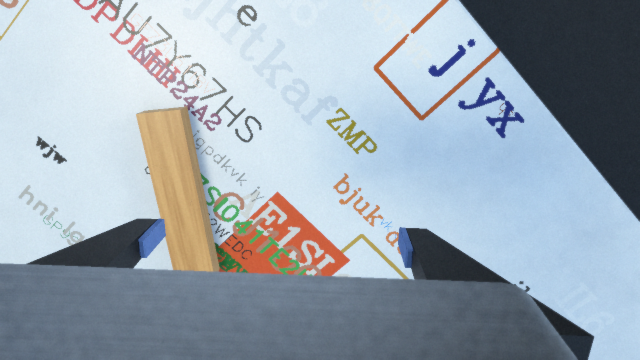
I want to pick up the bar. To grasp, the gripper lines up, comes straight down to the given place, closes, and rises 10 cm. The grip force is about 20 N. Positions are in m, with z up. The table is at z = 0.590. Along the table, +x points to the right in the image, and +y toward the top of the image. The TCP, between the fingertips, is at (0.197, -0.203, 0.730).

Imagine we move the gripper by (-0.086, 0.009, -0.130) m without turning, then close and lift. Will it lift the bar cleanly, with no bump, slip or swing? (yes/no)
yes

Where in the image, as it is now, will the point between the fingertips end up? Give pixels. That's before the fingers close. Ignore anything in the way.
(174, 129)

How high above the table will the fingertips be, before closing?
0.011 m

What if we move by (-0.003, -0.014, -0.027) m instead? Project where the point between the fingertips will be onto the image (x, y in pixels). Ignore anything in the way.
(282, 233)

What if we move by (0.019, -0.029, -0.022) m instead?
(332, 270)
